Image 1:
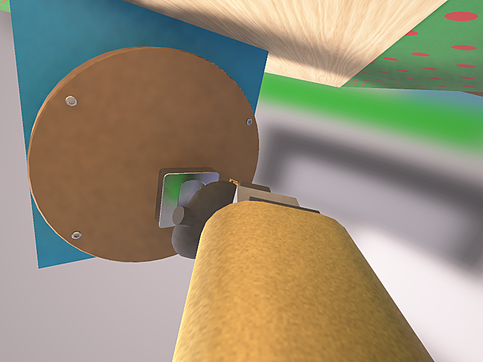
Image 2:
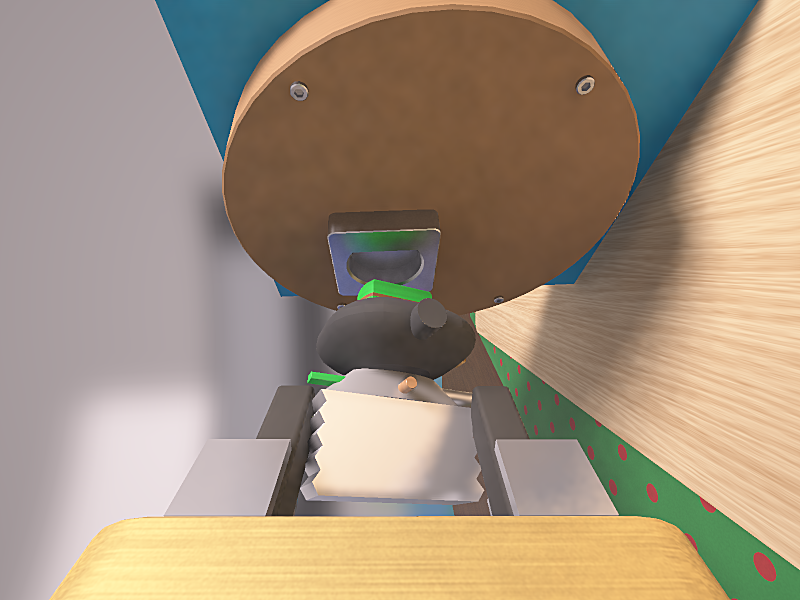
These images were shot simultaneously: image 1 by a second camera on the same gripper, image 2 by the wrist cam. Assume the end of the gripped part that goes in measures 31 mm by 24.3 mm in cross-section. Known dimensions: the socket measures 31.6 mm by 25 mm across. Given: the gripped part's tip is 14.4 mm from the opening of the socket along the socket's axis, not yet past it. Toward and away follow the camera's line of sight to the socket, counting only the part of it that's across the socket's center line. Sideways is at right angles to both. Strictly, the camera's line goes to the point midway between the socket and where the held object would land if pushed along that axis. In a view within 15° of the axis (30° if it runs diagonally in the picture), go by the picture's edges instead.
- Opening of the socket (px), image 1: [190, 199]
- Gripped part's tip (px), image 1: [201, 204]
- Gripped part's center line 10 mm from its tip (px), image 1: [207, 212]
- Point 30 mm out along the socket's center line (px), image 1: [208, 220]
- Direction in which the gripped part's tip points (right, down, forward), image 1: [-0.57, -0.46, 0.68]
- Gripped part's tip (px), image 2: [394, 295]
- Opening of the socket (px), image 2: [385, 266]
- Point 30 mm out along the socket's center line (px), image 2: [388, 326]
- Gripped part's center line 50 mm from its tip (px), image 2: [394, 415]
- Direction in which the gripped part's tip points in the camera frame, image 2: [0.00, -0.86, 0.51]
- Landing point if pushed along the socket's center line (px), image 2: [393, 268]
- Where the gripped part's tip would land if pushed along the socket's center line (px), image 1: [192, 195]
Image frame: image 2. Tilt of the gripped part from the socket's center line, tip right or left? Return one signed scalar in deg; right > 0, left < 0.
3
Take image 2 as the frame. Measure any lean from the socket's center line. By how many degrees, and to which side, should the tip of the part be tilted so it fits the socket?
3° to the left
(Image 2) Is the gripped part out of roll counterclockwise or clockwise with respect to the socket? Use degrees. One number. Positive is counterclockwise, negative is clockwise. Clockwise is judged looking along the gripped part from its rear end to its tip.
-22
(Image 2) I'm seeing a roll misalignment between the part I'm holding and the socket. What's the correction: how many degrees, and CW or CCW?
22° CCW
